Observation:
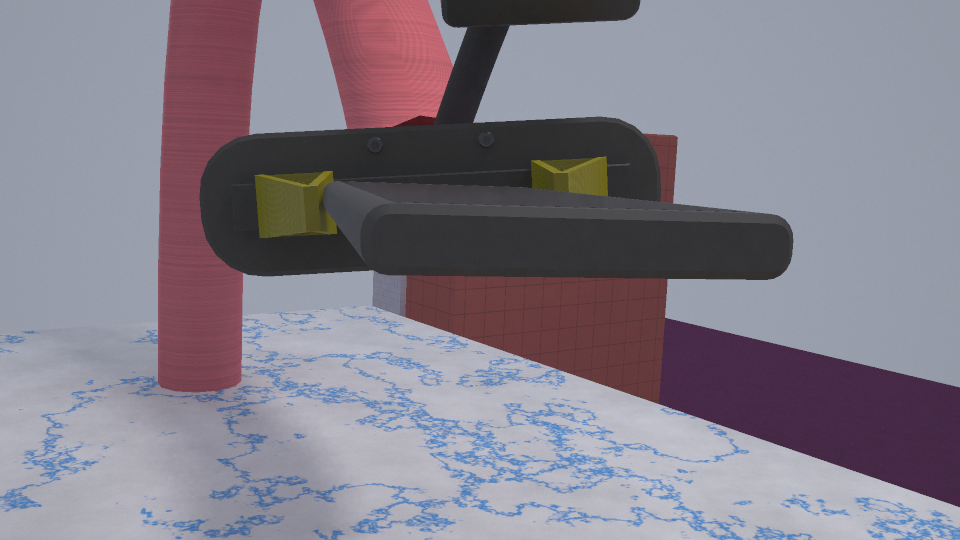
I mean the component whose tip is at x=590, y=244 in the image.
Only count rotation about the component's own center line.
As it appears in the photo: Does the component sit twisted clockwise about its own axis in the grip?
yes
